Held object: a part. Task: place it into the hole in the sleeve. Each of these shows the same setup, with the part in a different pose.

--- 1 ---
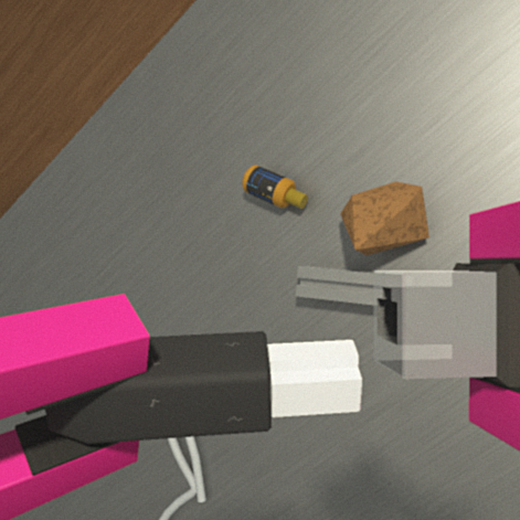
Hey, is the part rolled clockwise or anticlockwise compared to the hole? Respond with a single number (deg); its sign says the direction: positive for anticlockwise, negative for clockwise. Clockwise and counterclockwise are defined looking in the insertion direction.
-25
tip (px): [354, 374]
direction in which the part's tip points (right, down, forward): [0.99, -0.04, 0.11]

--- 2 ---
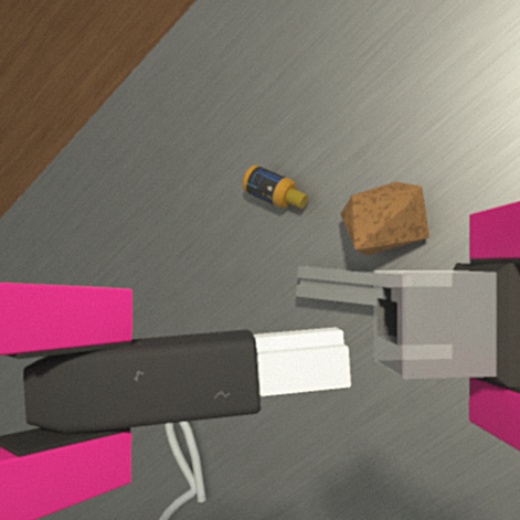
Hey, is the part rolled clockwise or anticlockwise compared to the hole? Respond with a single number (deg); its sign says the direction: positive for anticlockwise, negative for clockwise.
0
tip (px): [342, 360]
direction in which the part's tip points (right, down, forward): [0.99, -0.07, 0.16]

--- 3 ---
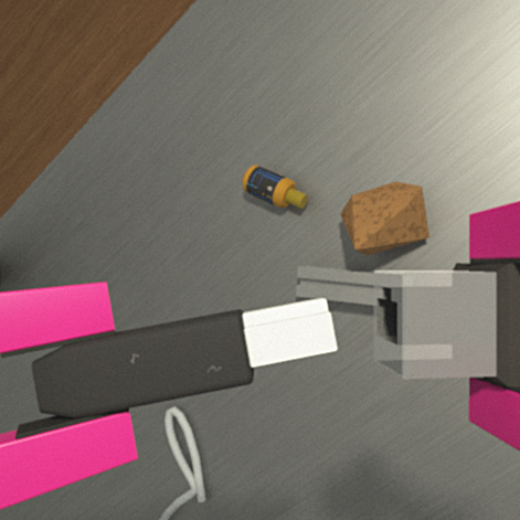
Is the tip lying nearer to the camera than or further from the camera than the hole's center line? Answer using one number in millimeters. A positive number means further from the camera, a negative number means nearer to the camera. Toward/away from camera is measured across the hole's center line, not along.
4
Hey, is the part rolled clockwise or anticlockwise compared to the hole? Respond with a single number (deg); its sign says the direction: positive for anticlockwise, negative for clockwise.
2
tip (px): [330, 328]
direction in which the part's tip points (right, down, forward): [0.98, -0.18, 0.08]

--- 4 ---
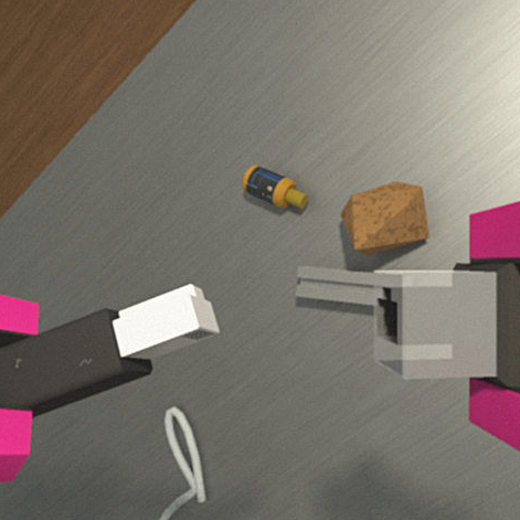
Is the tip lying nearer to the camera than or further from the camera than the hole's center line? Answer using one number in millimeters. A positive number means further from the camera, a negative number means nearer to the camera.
9
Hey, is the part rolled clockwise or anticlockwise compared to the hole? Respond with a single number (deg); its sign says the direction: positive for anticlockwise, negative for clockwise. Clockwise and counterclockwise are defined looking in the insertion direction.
15
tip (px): [205, 313]
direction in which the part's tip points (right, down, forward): [0.93, -0.35, -0.10]

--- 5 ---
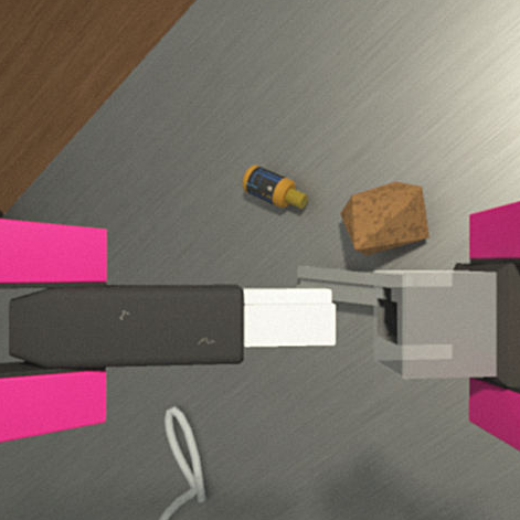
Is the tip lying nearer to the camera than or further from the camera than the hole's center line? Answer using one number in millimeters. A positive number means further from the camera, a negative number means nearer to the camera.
0
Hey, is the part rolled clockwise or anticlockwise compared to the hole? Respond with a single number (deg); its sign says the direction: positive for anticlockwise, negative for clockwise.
0
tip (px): [328, 320]
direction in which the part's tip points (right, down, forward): [0.99, 0.00, 0.16]

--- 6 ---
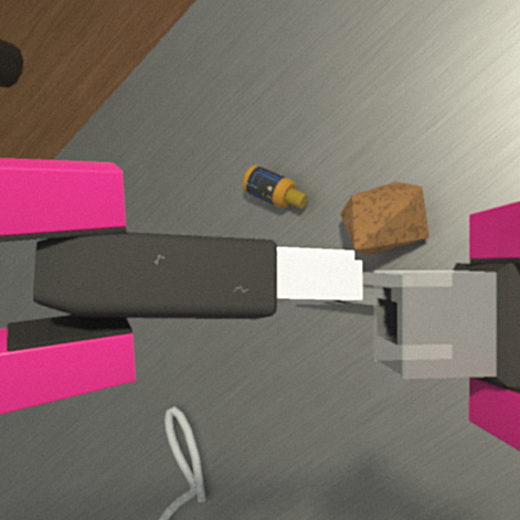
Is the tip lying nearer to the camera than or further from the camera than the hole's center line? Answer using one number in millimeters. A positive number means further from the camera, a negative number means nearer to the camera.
1
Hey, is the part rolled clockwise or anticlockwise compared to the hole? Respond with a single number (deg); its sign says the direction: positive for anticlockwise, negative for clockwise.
8
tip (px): [350, 283]
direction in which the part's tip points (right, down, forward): [0.95, 0.04, 0.30]

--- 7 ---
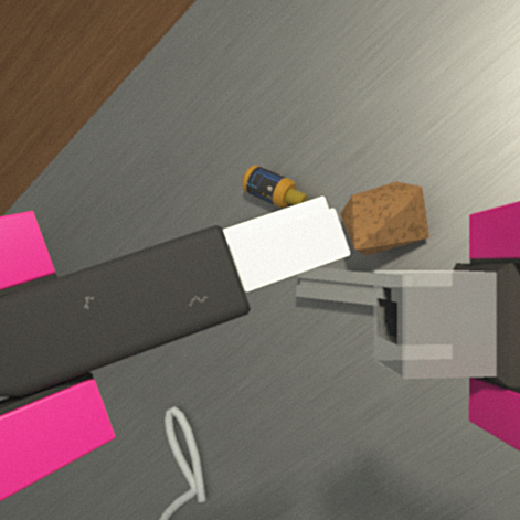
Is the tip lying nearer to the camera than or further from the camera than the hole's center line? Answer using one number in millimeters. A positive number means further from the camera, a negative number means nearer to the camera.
-18
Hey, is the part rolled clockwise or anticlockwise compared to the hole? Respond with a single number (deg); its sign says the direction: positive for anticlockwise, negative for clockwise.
2
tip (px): [333, 234]
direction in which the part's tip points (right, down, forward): [0.93, -0.33, 0.17]

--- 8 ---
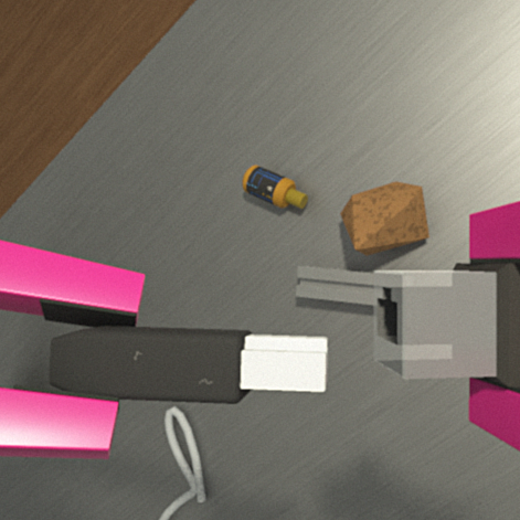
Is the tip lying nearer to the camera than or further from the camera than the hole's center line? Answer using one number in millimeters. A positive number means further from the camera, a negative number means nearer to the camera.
8
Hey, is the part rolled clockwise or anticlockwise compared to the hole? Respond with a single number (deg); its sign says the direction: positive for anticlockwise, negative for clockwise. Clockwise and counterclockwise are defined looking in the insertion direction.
3
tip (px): [326, 368]
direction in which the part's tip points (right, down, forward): [1.00, 0.02, -0.08]
